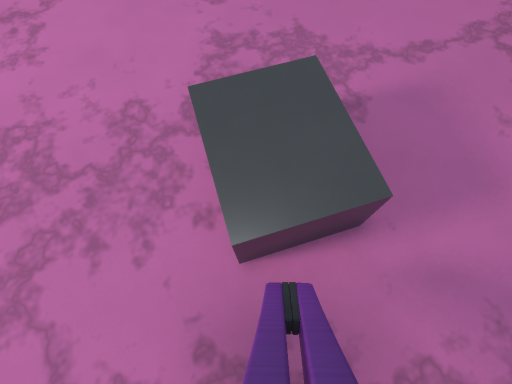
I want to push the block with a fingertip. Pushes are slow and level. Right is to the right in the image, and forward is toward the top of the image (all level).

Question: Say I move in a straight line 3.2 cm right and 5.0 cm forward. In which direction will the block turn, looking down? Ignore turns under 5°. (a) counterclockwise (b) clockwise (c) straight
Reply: a

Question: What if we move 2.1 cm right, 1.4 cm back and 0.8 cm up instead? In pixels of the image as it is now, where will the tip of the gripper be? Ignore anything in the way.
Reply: [357, 334]

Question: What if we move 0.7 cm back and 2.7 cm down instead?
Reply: [283, 310]

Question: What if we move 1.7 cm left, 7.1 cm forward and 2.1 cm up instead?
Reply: [241, 96]
